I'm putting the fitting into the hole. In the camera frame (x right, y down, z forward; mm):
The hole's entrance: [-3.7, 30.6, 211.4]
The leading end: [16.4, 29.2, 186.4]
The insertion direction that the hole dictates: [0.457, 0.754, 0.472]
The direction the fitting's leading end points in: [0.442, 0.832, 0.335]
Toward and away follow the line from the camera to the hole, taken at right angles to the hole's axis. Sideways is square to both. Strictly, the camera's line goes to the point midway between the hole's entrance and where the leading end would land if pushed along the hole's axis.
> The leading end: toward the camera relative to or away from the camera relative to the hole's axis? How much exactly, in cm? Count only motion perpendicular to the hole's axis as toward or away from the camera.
Toward, 2.7 cm
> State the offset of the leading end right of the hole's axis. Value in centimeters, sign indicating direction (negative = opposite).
1.6
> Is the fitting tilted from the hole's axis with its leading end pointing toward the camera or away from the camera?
Toward
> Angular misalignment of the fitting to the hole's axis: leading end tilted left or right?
Left
